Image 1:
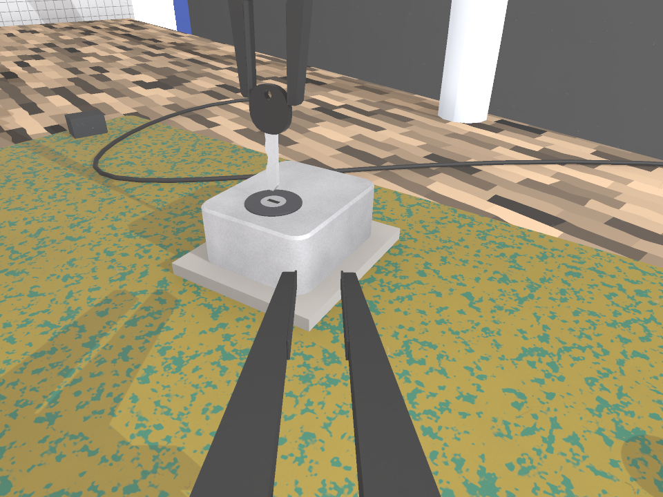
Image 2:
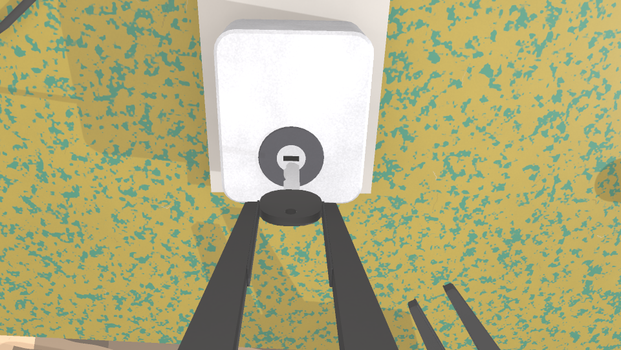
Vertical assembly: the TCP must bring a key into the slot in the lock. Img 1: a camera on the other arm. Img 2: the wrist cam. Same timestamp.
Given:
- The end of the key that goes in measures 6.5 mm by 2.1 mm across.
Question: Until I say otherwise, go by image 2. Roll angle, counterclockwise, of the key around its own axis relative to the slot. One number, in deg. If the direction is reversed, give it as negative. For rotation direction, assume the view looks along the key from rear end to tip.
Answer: 0

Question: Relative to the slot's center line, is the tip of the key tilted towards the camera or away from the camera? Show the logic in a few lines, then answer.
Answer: If it were straight, the key would be seen about 24° from end-on
It's seen about 22° from end-on
Its rear end leans 24 - 22 = 2° towards the camera, so its tip points away from the camera
Final answer: Away

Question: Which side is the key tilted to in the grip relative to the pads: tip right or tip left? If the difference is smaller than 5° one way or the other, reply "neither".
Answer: neither
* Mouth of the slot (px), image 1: (273,201)
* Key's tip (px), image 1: (272,189)
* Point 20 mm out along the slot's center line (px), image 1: (271,162)
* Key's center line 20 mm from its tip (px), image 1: (271,149)
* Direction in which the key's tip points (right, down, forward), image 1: [-0.03, 0.87, 0.49]
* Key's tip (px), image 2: (291,164)
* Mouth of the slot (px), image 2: (291,158)
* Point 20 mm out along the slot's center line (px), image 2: (291,179)
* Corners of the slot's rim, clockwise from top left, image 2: (283,155), (299,156), (299,161), (283,161)
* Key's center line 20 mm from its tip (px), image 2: (291,184)
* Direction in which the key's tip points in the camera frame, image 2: [-0.02, -0.41, 0.91]
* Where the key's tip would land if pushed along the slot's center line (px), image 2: (291,158)
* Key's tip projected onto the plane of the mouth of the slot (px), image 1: (273,201)

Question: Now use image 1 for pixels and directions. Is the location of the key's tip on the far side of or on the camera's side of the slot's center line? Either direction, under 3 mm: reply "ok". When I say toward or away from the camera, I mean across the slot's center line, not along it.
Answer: ok
